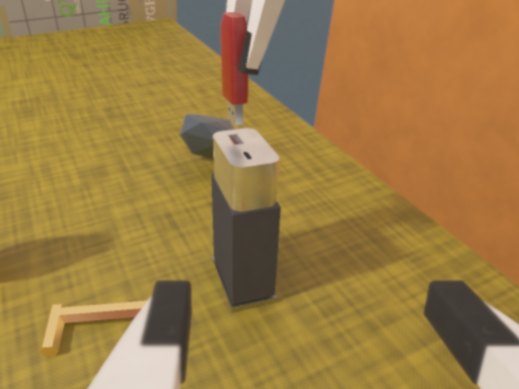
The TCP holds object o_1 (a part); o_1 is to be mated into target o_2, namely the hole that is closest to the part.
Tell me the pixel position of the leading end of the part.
(235, 120)
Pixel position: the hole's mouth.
(235, 139)
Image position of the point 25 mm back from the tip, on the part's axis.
(234, 74)
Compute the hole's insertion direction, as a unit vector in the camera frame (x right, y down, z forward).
[0.02, 0.86, 0.51]
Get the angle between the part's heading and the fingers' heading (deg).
14
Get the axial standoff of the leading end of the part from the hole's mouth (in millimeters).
9.0
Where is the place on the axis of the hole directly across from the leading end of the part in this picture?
(235, 123)
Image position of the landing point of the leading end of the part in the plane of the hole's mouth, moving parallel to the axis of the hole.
(235, 136)
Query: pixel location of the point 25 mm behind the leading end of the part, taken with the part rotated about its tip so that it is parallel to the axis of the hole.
(235, 73)
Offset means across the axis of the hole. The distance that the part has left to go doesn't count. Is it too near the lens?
No
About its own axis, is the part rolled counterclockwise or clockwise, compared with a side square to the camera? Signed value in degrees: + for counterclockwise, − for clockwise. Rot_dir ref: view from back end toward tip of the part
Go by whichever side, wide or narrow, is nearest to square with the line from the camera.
20
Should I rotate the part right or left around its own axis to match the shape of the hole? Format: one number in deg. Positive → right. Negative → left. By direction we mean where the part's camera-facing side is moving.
-3
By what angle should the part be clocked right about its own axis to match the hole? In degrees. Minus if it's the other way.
-3
